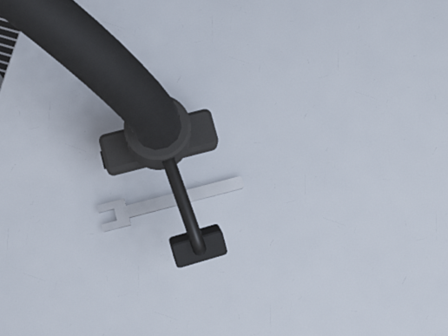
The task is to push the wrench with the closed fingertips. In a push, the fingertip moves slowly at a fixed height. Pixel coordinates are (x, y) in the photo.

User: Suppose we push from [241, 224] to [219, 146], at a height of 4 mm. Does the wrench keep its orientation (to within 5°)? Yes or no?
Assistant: No
